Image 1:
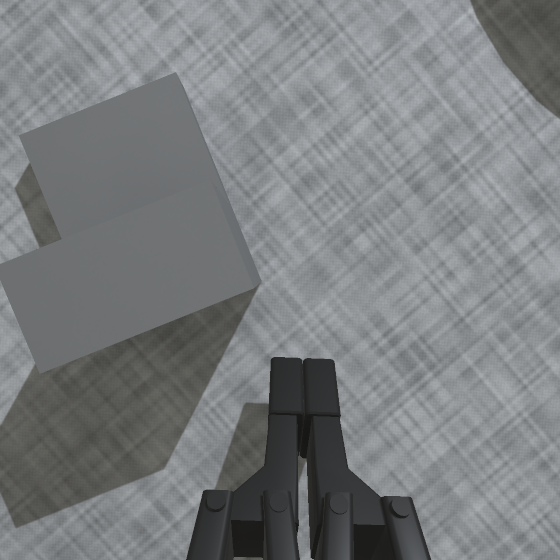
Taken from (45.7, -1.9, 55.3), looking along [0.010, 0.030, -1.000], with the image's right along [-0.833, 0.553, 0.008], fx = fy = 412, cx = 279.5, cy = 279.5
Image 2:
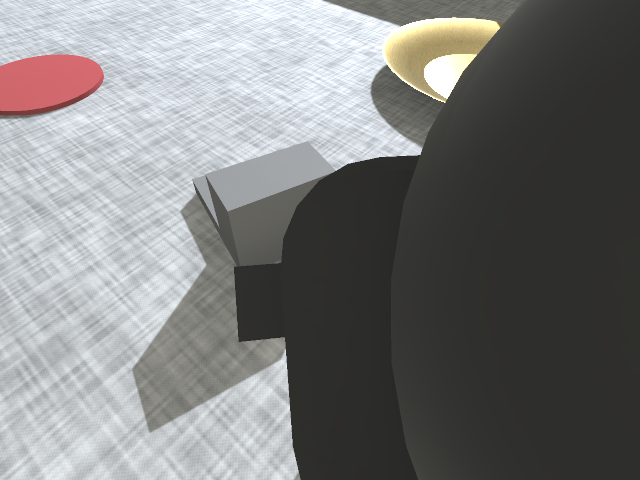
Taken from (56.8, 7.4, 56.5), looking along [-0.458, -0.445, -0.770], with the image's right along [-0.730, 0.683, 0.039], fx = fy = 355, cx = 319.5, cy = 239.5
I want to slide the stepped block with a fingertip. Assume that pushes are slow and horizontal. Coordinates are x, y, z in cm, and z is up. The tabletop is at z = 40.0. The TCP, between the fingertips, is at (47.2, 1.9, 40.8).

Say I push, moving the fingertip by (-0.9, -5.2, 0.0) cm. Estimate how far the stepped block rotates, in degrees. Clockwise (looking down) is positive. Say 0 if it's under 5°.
-30

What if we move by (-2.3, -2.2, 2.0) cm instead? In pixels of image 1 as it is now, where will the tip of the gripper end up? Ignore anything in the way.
(327, 297)
